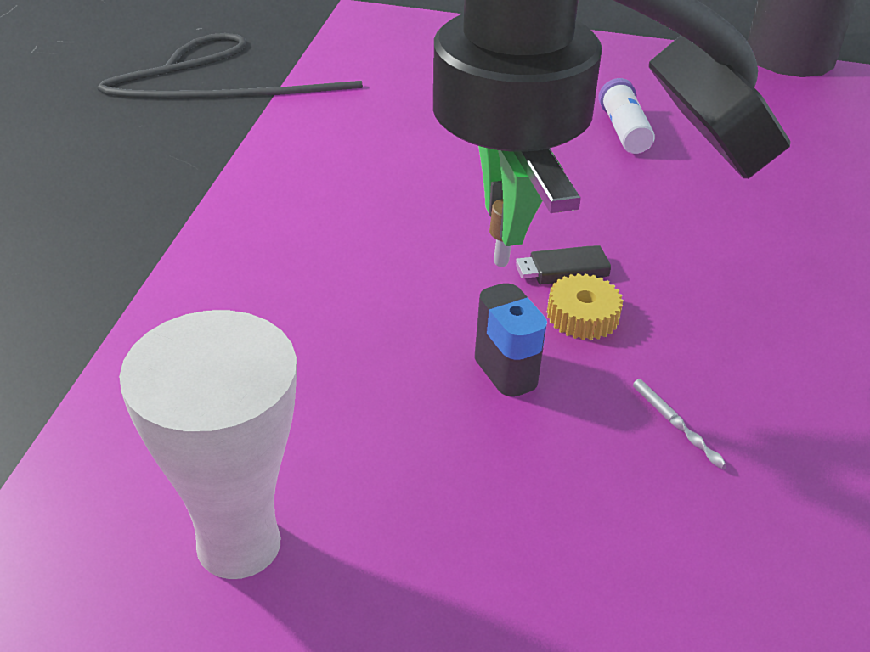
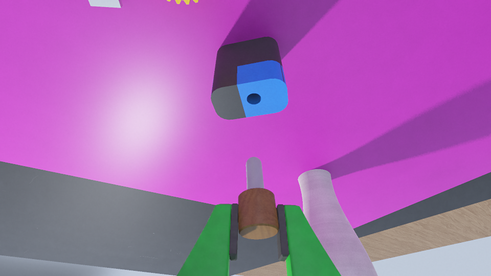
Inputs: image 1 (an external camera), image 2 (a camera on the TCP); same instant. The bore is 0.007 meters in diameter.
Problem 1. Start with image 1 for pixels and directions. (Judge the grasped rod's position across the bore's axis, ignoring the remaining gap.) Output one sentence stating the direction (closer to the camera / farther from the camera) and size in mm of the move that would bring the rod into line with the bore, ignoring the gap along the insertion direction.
Move it 3.0 mm farther from the camera.
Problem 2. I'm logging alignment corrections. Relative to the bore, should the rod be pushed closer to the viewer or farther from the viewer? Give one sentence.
It should be pushed farther from the viewer.
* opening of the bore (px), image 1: (516, 310)
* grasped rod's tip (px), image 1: (500, 265)
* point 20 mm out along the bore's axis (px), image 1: (520, 277)
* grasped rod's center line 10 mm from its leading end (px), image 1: (503, 247)
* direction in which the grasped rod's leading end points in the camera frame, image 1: [-0.06, 0.73, 0.68]
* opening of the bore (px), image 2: (253, 99)
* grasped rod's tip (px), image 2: (253, 158)
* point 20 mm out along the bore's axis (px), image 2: (255, 129)
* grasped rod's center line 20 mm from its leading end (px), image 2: (256, 201)
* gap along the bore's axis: 27.9 mm
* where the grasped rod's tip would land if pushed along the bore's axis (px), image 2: (251, 114)
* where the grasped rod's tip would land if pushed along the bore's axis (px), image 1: (495, 312)
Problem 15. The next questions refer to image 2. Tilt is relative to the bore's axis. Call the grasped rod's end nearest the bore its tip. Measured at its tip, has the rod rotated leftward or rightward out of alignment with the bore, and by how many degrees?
Leftward, 2°
